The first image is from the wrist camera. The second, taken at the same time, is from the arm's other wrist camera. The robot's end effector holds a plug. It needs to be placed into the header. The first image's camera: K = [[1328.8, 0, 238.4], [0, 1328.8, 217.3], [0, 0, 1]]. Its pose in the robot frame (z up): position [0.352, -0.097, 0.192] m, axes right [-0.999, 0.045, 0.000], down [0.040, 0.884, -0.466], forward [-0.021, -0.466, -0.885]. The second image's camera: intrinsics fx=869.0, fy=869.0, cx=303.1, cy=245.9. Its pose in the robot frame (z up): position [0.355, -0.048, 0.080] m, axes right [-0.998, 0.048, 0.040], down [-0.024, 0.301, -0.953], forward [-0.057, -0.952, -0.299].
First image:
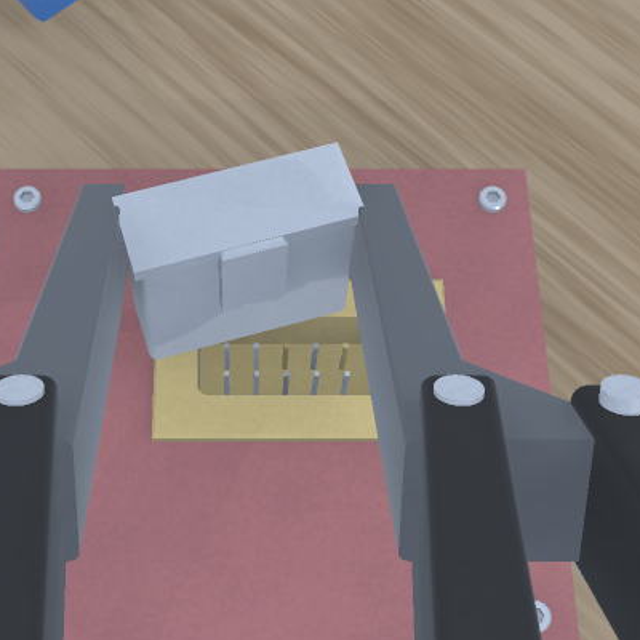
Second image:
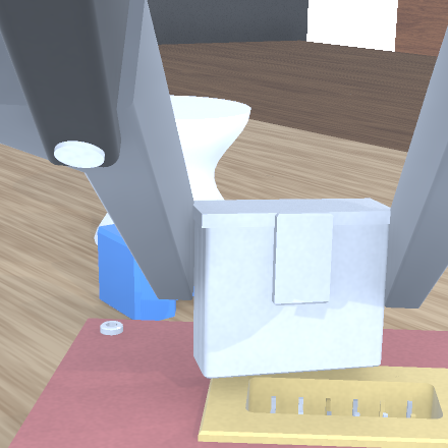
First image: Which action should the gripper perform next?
Swing the plug's top 5° to the near side, pivoting on its leading end. Twist it 16° clockwise, as seen from its top. Shift the plug 9.1 mm right and 6.3 mm to the near side. Then push it straight in.

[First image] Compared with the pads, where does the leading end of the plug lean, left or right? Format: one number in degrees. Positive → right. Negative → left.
0

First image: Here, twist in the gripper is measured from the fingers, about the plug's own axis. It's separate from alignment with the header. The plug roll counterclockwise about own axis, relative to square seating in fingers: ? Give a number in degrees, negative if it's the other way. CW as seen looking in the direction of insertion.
+16

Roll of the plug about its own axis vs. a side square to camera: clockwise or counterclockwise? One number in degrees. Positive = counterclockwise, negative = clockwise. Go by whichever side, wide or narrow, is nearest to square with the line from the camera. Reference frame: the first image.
+16

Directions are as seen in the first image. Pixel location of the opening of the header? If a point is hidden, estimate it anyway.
(301, 355)

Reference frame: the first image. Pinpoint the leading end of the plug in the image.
(239, 302)

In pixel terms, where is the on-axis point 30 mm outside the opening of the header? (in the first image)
(312, 260)

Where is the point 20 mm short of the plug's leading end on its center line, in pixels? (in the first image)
(238, 226)

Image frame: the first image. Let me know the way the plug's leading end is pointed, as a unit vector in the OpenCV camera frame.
[0.00, 0.54, 0.84]

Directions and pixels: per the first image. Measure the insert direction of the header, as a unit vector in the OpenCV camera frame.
[0.00, 0.47, 0.88]

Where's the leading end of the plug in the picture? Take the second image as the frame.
(286, 360)

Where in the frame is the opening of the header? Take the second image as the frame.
(343, 397)

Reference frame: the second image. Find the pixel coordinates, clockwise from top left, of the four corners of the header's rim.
(249, 376), (433, 383), (444, 419), (244, 412)

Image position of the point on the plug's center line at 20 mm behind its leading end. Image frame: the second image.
(291, 236)

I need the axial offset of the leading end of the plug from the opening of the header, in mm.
2.5 mm

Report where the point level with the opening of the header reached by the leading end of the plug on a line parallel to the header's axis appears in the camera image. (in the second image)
(286, 375)

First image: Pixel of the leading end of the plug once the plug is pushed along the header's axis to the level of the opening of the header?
(239, 309)
